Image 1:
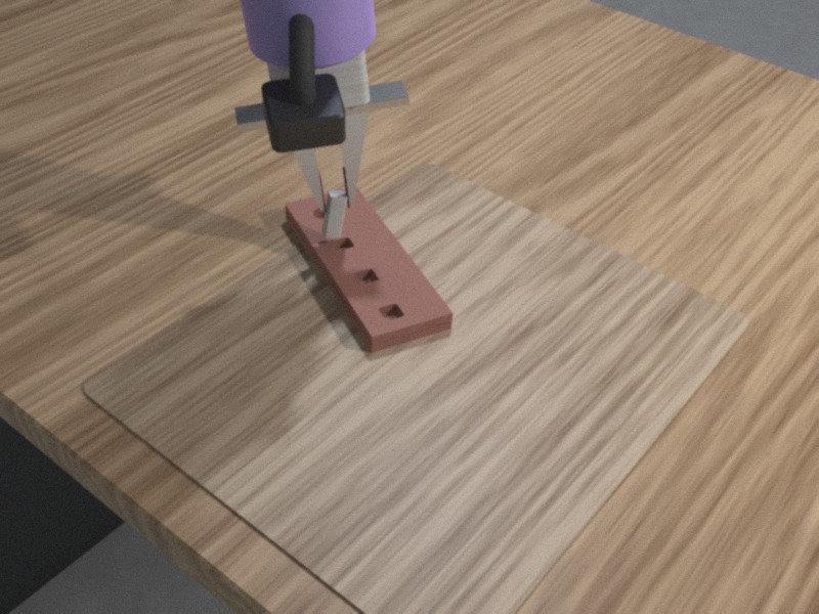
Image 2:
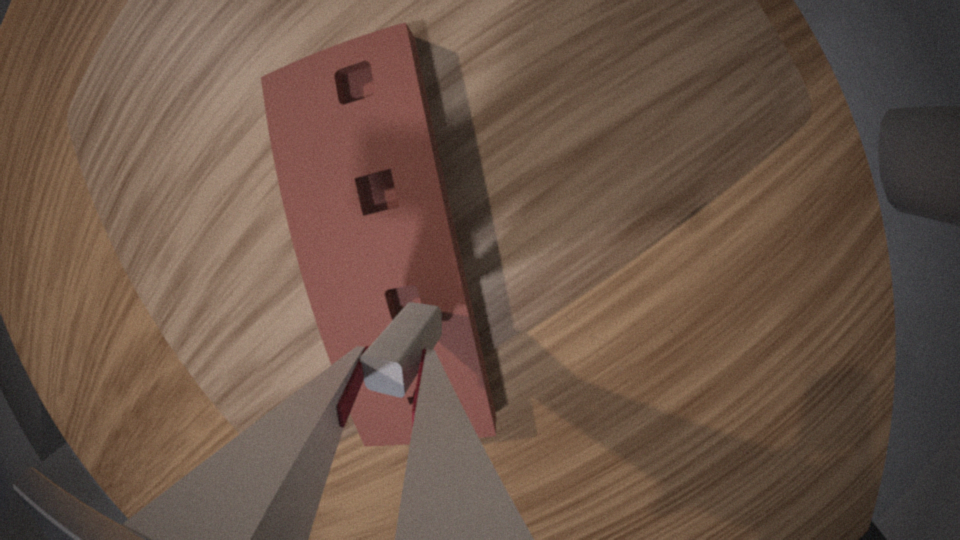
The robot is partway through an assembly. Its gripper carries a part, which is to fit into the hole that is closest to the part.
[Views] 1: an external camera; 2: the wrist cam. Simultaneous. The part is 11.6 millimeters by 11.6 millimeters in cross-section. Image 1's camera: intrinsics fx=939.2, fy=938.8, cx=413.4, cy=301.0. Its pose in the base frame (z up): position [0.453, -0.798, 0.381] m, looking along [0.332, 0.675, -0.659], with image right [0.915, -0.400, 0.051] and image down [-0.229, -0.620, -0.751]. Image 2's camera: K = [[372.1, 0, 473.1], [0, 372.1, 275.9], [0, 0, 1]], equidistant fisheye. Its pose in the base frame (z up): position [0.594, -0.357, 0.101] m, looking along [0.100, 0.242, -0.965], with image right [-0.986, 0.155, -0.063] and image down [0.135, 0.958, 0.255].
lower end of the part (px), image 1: [331, 233]
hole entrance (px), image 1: [343, 243]
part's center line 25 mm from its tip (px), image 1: [336, 200]
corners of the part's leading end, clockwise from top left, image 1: [321, 229], [337, 230], [340, 238], [323, 237]
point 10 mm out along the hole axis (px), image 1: [343, 231]
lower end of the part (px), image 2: [424, 320]
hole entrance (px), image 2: [403, 303]
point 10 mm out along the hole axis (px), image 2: [396, 314]
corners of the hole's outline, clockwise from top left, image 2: [383, 290], [416, 284], [424, 317], [392, 322]
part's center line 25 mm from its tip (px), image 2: [390, 365]
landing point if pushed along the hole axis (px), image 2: [428, 311]
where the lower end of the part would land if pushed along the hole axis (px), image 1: [331, 242]
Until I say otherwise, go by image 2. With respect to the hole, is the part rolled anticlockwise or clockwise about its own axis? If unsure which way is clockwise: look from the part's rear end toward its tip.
clockwise
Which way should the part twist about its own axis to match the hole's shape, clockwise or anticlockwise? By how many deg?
anticlockwise, 14°
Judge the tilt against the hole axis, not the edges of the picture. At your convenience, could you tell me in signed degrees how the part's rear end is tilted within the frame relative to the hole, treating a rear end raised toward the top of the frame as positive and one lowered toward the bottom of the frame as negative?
-8°
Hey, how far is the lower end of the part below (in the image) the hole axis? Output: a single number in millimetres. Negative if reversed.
+2.7
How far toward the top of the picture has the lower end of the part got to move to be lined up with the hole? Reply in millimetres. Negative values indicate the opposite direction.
+2.7
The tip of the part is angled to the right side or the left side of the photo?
It is angled to the right side.
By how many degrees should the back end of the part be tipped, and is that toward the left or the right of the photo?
11°, toward the right.
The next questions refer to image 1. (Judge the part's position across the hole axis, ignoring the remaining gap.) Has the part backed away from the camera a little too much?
Yes
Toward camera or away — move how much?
1.0 mm toward the camera.
